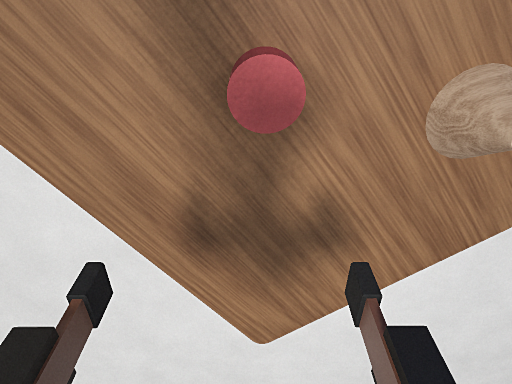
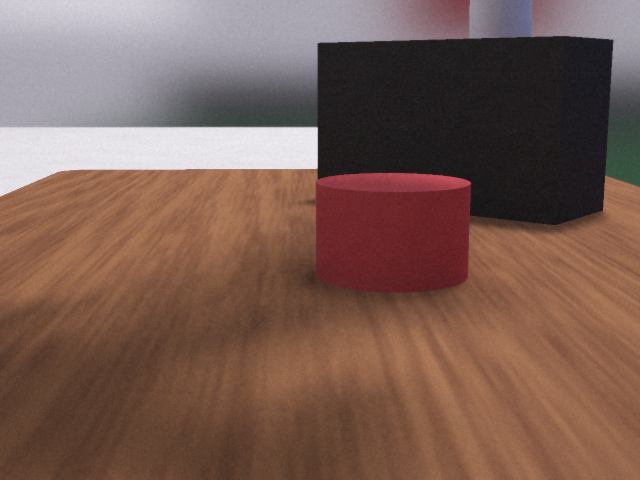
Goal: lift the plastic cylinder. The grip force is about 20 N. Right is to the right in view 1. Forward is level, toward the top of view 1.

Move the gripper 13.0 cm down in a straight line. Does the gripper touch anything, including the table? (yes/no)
no
